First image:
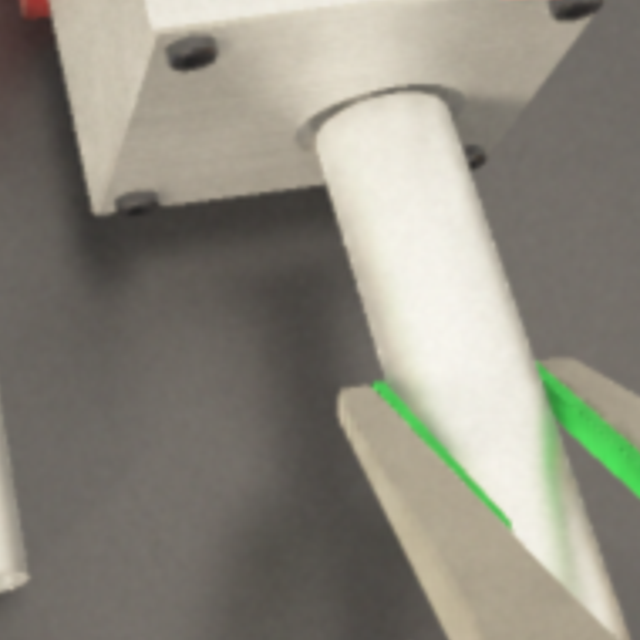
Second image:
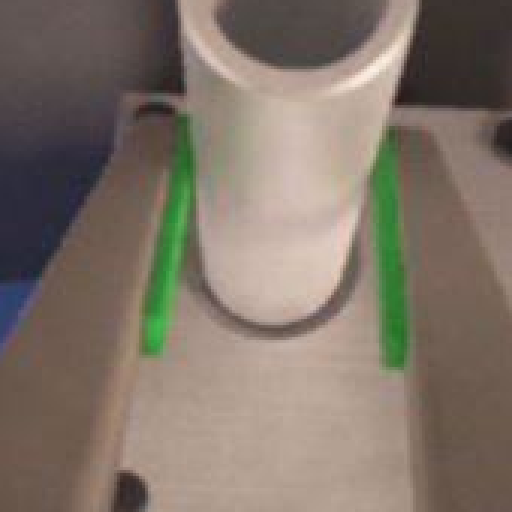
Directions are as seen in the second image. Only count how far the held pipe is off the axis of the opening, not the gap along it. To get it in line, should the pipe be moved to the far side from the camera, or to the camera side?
To the far side from the camera, 0.7 mm.
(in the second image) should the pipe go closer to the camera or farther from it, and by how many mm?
farther from the camera, 0.7 mm
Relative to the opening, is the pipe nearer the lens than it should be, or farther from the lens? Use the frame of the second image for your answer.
Nearer
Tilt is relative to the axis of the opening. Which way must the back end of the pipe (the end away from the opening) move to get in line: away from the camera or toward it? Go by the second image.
Away from the camera
